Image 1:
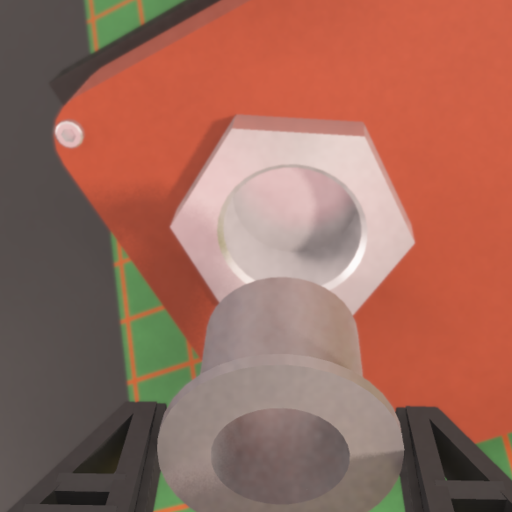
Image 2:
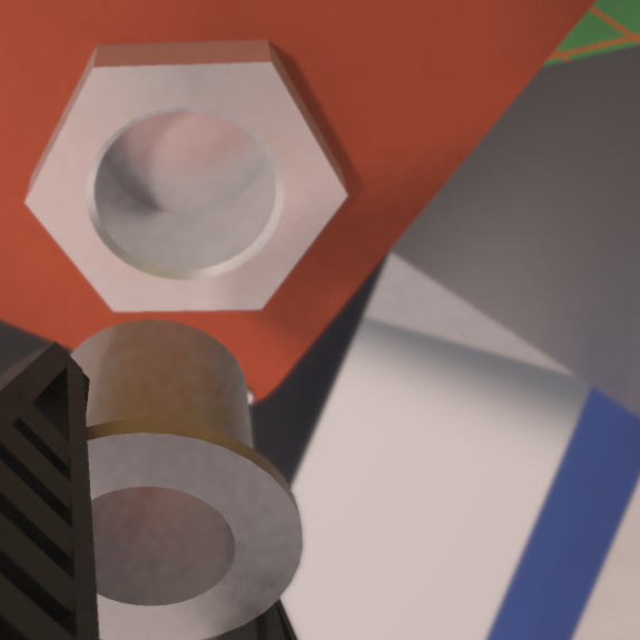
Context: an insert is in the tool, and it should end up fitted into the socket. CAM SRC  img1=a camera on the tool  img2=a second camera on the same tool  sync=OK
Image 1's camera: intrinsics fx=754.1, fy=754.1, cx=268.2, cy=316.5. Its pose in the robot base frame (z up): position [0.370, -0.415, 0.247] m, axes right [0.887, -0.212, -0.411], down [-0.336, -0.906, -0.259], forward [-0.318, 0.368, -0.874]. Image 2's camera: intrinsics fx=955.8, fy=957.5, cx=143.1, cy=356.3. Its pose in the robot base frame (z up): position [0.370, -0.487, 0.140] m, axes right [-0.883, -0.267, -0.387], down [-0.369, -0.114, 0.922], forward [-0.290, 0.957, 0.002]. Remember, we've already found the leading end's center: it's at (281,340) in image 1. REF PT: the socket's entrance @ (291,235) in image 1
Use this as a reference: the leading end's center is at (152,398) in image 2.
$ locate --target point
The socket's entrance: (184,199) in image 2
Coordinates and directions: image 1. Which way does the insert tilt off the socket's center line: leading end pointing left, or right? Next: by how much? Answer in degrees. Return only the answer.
2.7 degrees left
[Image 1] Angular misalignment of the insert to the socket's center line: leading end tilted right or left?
Left
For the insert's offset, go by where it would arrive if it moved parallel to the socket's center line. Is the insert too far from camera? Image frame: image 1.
No
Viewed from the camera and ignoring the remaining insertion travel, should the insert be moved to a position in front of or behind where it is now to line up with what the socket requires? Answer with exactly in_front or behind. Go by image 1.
behind
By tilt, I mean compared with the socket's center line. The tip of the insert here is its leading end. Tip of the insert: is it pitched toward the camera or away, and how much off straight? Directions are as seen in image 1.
Toward, 2.5°
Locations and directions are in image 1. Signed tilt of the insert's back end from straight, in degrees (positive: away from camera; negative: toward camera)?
+2.5°
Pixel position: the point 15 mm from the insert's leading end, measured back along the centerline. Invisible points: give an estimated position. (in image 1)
(280,407)
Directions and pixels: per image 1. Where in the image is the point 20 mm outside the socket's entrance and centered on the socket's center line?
(287,286)
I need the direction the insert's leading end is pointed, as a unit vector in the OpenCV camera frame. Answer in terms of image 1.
[0.02, -0.60, 0.80]
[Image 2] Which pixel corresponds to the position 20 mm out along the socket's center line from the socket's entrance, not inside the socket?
(184,274)
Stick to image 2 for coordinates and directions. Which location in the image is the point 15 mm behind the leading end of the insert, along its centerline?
(149,484)
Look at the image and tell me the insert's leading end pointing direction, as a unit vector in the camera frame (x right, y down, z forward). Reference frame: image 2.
[0.02, -0.60, 0.80]
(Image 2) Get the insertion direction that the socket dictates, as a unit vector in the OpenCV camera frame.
[0.04, -0.64, 0.76]
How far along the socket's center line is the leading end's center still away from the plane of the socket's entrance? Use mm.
43.0 mm
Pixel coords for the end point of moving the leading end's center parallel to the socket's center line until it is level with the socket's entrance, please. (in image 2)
(160,211)
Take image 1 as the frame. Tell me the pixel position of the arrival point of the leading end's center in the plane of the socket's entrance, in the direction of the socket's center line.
(293,215)
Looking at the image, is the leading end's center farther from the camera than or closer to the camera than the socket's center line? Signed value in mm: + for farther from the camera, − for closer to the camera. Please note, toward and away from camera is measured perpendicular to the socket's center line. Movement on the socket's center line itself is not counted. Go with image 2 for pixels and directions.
2.4
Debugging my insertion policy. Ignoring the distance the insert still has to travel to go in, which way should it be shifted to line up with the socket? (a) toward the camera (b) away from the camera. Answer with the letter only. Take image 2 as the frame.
a
